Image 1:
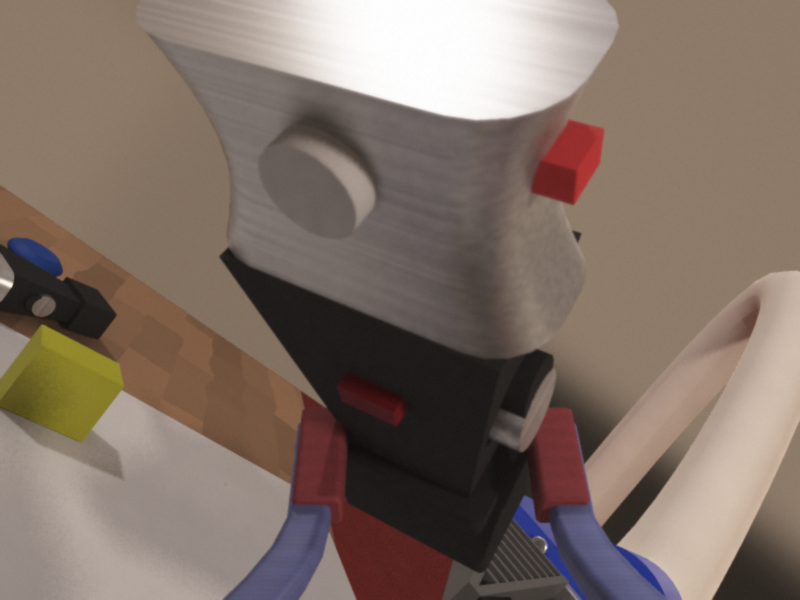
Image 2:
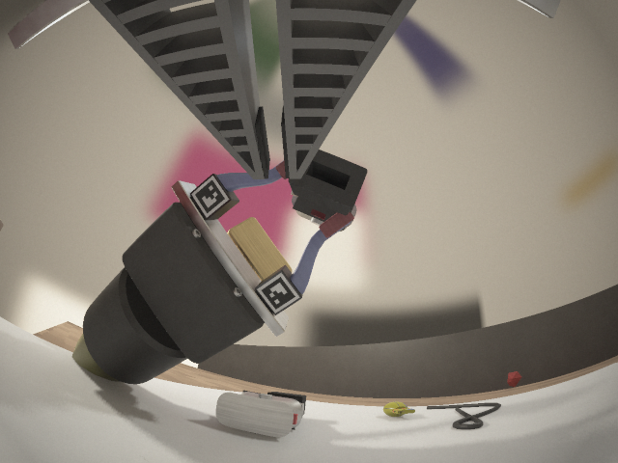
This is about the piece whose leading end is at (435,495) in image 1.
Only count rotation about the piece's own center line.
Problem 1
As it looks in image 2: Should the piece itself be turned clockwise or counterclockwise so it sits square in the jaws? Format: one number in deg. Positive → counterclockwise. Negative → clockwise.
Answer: -31
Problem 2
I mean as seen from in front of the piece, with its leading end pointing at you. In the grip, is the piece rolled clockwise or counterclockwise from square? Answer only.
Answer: Counterclockwise
